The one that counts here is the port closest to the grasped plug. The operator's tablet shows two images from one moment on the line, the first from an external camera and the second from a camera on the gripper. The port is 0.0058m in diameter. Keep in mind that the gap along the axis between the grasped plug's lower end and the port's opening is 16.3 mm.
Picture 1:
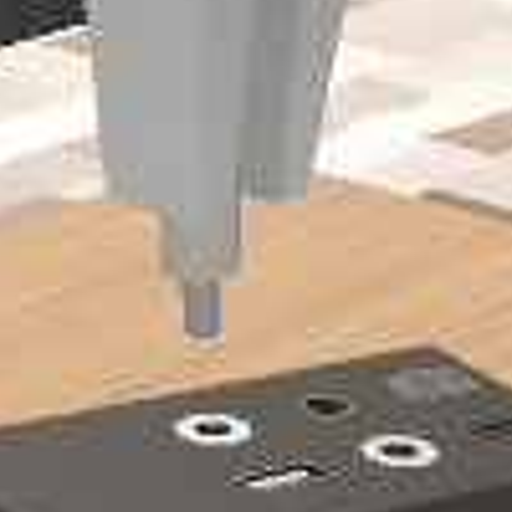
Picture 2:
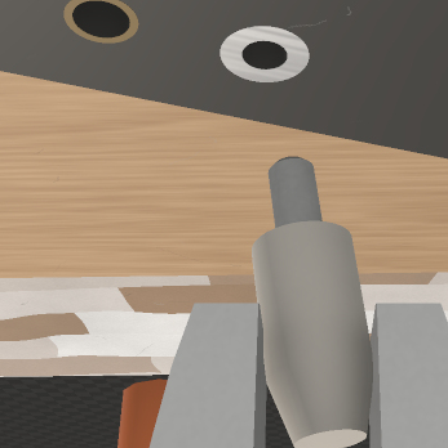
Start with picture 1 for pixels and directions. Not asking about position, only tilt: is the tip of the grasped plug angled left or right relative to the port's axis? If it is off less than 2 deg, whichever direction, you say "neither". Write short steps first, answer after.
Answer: Tip at (202, 332)
10 mm back along its center line: (201, 271)
If it were straight, that would be at (206, 268)
The difference has a component of 4.9 px left
At about 6.85 px/mm, that's 4.9 / 6.85 = 0.7 mm
Its tail end leans asin(0.7 / 10) = 4° that way, so its tip points right
Final answer: right
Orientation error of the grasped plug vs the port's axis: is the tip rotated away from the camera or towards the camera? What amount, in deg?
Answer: away, 7 deg
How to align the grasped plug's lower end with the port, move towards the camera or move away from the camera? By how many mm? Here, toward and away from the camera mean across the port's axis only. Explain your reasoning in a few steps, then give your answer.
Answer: Picture 1: tip at (202, 332), port at (213, 429)
Picture 2: tip at (290, 165), port at (264, 55)
Let g be the gap along the axis, d the offset away from picture 1's camera, and s the offset to the right in picture 1
s ≈ -2.4 mm
In picture 1 it looks 14.0 mm out along the axis: 0.92 g + 0.38 d = 14.0
In picture 2 it looks 3.5 mm across the axis (right is positive): -0.76 d - 0.65 s = 3.5
Solving: g = 16.3 mm, d = -2.6 mm
Final answer: away, 2.6 mm
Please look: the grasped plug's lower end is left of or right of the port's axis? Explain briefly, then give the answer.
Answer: Tip at (202, 332), port at (213, 429)
Gap along the axis ≈ 16.3 mm
Pushed straight in, it lands at (196, 434)
Its miss has a component of 15.9 px left
Scale that way ≈ 6.69 px/mm
Offset = 15.9 / 6.69 = 2.4 mm
Final answer: left
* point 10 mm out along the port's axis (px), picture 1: (216, 367)
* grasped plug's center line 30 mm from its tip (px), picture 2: (325, 406)
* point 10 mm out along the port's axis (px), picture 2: (262, 119)
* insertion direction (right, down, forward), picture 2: [0.00, -0.88, 0.47]
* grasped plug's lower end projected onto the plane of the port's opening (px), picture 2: (292, 57)
